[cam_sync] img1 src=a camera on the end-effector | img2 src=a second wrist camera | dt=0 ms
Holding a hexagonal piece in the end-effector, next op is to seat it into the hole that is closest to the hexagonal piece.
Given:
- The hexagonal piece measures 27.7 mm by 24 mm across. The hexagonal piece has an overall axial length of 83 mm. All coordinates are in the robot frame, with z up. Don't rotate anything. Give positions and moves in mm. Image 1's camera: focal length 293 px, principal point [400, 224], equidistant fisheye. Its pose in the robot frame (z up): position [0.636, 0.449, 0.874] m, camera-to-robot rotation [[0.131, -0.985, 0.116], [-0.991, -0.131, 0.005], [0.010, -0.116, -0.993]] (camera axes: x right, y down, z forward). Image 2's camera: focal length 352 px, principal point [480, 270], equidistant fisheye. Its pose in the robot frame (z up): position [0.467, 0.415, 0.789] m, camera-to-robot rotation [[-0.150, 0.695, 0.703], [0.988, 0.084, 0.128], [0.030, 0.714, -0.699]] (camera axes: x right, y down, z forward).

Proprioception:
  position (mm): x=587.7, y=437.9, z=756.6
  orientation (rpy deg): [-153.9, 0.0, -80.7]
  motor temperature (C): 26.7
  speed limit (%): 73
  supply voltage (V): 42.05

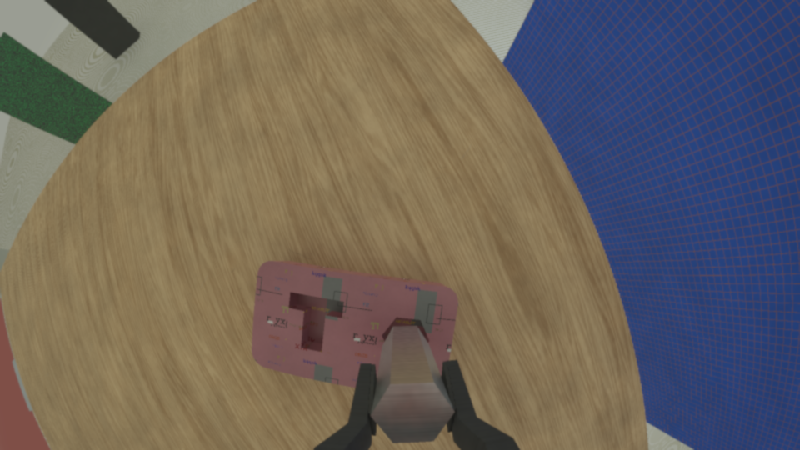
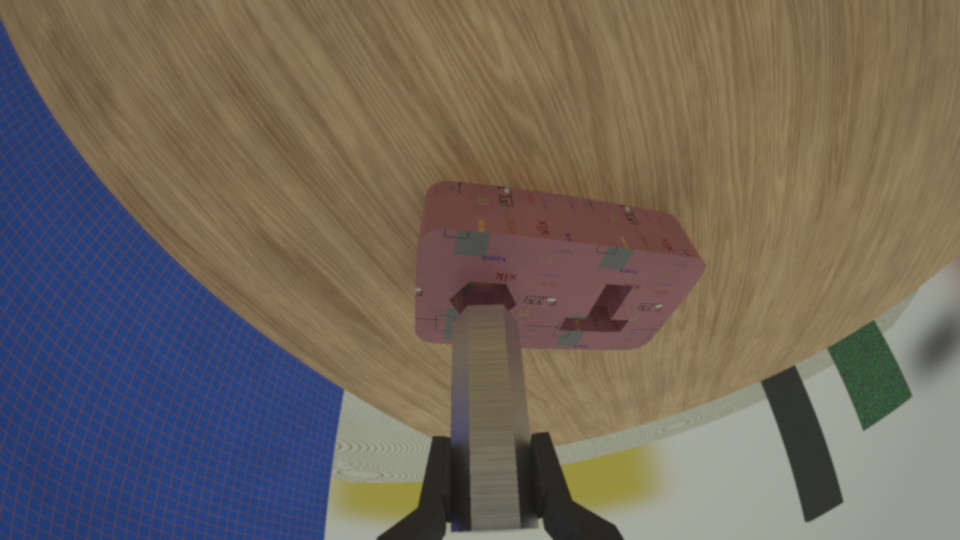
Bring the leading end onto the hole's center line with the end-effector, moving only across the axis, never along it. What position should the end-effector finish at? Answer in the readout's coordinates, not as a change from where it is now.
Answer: x=588.8, y=437.6, z=756.6
